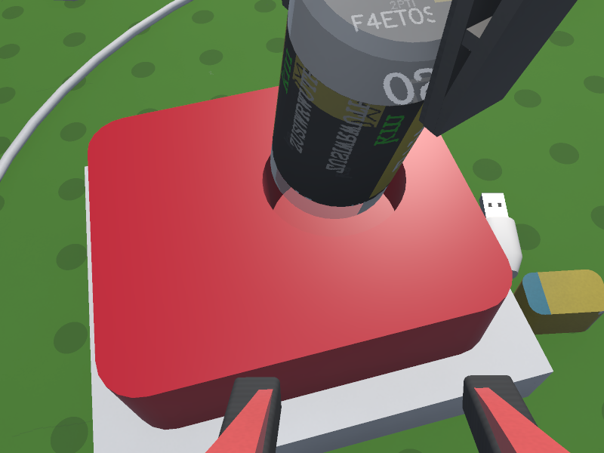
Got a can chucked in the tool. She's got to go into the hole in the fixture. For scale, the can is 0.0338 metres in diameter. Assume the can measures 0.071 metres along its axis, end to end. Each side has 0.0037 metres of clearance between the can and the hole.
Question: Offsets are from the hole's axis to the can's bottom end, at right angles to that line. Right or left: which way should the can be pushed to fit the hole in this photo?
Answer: It should be pushed to the right.
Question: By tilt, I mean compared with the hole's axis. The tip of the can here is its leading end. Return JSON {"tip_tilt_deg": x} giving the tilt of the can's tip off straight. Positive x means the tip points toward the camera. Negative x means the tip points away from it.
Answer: {"tip_tilt_deg": -13}
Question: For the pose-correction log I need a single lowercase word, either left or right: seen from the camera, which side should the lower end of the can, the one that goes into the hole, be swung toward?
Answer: right
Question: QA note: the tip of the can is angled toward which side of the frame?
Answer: Left
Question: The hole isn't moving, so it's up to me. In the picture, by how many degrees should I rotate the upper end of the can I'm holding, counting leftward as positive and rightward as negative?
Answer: 9°
